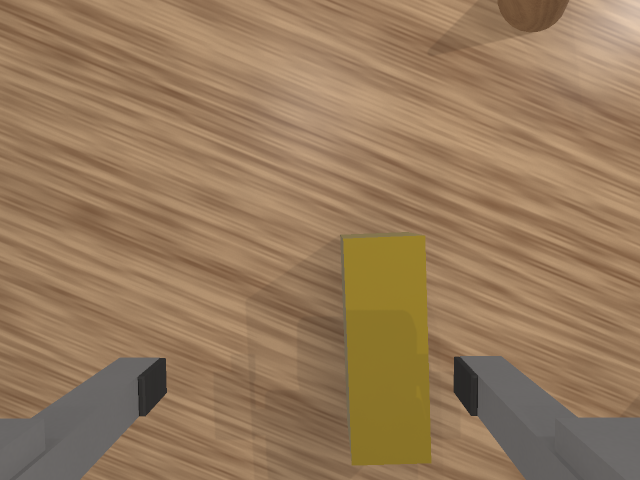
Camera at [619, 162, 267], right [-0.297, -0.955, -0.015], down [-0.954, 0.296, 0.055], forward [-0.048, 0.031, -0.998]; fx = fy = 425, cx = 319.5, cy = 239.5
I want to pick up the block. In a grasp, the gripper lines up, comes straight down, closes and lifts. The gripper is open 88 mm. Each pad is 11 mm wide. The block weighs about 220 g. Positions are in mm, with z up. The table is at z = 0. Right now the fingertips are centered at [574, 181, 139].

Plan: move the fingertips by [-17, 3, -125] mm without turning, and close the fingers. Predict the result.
A finger hits the block on the way in.
